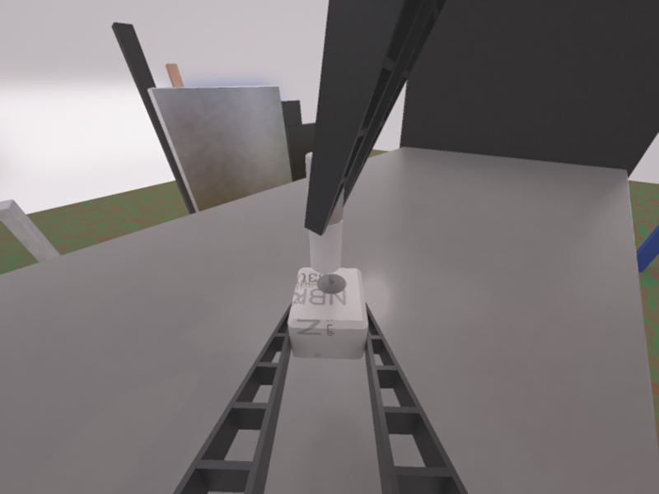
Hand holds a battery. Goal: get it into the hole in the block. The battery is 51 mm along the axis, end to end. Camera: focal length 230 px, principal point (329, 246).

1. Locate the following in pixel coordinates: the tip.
(325, 264)
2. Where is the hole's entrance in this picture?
(331, 283)
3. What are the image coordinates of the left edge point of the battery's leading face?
(310, 264)
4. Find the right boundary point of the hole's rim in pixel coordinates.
(346, 283)
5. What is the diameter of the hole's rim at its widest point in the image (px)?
30 px
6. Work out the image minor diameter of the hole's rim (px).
20 px
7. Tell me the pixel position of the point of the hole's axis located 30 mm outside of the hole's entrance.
(332, 230)
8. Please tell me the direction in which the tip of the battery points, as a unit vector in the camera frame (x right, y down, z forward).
[-0.01, 0.83, 0.55]
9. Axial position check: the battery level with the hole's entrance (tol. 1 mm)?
no
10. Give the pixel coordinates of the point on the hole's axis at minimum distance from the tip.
(331, 266)
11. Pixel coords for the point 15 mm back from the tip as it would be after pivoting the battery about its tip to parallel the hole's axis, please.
(325, 237)
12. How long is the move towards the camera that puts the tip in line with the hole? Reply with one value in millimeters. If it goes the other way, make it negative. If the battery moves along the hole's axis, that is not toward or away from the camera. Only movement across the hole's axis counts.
1.4
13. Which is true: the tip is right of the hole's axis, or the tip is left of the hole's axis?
left
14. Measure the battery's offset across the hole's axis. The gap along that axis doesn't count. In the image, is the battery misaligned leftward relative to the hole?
Yes
